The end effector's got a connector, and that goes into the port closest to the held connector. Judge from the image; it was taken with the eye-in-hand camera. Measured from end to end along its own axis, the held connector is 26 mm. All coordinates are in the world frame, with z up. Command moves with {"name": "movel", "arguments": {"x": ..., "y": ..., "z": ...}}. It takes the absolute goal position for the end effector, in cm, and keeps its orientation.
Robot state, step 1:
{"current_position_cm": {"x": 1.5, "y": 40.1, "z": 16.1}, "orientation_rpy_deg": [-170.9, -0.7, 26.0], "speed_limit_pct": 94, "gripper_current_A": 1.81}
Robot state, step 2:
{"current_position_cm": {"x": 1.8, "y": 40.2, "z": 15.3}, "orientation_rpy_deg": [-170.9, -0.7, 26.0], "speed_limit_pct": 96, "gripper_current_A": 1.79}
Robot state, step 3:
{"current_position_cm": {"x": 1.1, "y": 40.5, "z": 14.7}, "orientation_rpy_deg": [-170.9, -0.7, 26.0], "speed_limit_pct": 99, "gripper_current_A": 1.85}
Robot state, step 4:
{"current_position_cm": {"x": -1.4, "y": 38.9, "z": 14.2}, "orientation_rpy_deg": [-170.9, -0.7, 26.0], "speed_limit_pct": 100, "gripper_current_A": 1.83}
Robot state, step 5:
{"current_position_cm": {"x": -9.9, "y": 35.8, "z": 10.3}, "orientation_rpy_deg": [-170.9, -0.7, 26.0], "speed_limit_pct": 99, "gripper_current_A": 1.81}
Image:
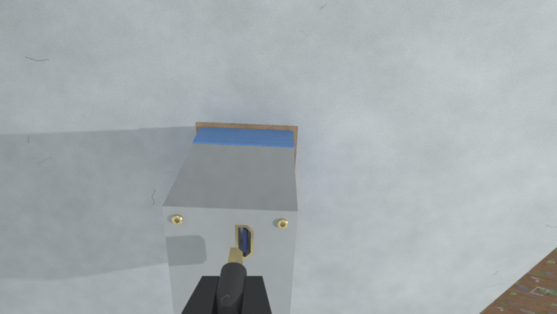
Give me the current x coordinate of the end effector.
-9.9 cm
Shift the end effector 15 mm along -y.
{"name": "movel", "arguments": {"x": -9.9, "y": 34.3, "z": 10.3}}
